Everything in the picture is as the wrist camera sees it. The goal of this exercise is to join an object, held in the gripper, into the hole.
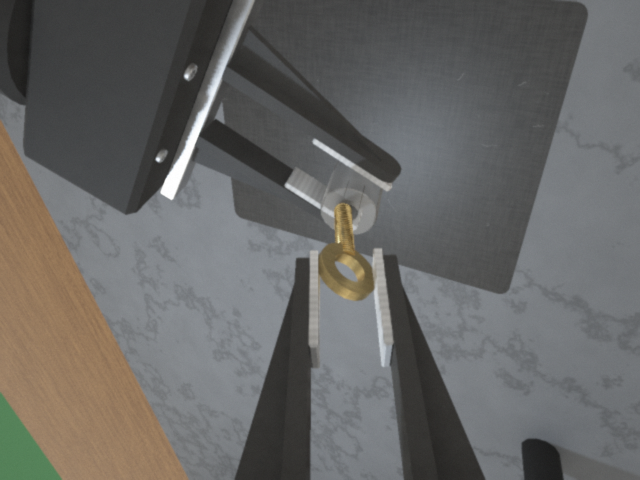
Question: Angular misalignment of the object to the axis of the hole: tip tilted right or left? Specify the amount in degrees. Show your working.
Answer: Tip at (342, 209)
30 mm back along its center line: (346, 271)
If it were straight, that would be at (324, 271)
The difference has a component of 21.4 px right
At about 3.44 px/mm, that's 21.4 / 3.44 = 6.2 mm
Its back end leans asin(6.2 / 30) = 12° that way, so its tip points left
So: left, 12°
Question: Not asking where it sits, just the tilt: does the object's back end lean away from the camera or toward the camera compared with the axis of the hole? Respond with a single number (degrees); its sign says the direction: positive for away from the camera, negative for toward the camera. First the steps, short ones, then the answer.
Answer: Tip at (342, 209)
30 mm back along its center line: (346, 271)
If it were straight, that would be at (324, 271)
The difference has a component of 4.4 px toward the camera
At about 2.39 px/mm, that's 4.4 / 2.39 = 1.8 mm
Its back end leans asin(1.8 / 30) = 3° that way, so its tip points away from the camera
So: -3
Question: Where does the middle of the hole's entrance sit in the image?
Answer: (348, 213)
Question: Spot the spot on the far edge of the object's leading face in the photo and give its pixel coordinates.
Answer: (340, 216)
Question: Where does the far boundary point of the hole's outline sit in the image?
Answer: (346, 220)
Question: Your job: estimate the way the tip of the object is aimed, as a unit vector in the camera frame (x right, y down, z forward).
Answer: [0.00, -0.65, 0.76]
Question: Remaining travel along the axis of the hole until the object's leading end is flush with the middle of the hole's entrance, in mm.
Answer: 0.7 mm
